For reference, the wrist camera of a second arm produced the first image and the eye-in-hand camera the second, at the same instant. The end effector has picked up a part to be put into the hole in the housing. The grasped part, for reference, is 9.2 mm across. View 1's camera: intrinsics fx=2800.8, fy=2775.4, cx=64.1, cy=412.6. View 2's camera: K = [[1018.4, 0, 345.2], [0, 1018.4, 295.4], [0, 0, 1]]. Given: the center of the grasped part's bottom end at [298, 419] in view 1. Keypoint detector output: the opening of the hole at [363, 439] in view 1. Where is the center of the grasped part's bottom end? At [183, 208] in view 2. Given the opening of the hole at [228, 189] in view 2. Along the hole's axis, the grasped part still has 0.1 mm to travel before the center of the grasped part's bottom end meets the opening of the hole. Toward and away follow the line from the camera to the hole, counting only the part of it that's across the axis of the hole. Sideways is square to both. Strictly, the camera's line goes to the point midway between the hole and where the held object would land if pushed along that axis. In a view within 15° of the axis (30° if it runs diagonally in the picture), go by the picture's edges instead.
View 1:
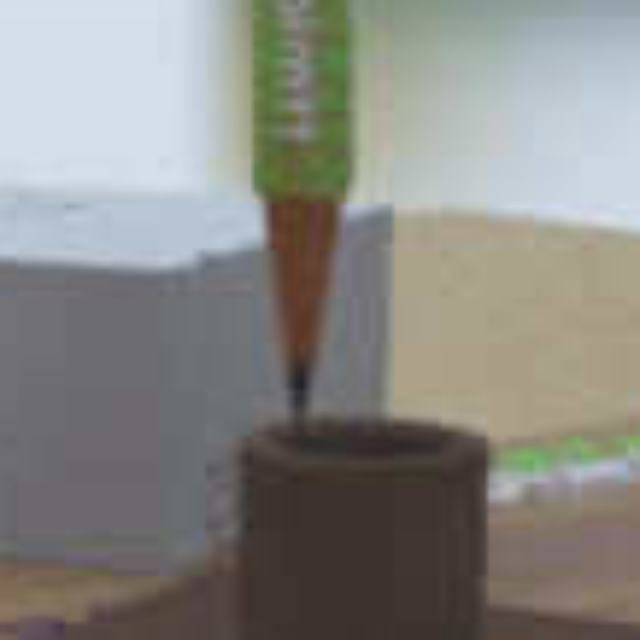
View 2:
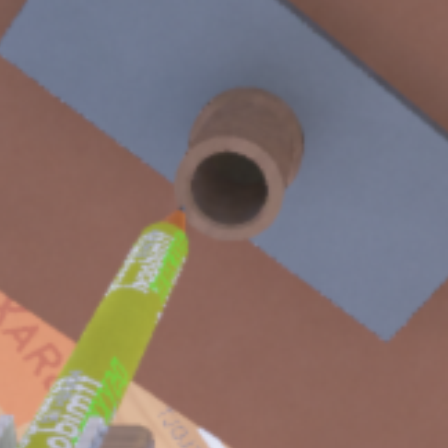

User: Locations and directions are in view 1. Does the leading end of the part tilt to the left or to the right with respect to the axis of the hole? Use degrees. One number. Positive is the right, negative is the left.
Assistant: 0
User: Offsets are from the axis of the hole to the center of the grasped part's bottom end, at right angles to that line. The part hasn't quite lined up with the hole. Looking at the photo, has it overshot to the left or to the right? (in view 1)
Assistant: It has overshot to the left.
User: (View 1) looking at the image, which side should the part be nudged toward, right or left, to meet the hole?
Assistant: right
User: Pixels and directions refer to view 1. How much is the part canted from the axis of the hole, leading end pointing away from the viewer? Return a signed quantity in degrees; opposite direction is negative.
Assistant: 0
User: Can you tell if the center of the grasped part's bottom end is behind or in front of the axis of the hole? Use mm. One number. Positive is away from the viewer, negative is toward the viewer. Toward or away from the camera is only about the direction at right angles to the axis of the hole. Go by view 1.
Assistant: 8
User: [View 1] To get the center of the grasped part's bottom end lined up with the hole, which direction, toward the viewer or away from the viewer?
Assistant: Toward
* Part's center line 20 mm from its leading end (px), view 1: [302, 204]
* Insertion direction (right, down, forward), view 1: [0.00, 0.98, 0.19]
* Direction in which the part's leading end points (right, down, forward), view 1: [0.00, 0.98, 0.19]
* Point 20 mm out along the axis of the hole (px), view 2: [214, 224]
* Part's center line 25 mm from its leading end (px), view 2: [159, 253]
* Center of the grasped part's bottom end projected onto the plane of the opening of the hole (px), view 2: [183, 207]
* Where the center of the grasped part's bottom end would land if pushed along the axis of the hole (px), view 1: [298, 420]
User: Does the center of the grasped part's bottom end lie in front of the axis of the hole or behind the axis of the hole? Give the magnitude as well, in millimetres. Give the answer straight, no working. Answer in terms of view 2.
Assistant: 8 mm behind
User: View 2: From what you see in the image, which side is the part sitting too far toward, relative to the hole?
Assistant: The left
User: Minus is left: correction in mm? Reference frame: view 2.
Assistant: 7 mm
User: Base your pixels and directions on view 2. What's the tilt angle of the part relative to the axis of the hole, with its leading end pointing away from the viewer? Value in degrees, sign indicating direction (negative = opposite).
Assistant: 0
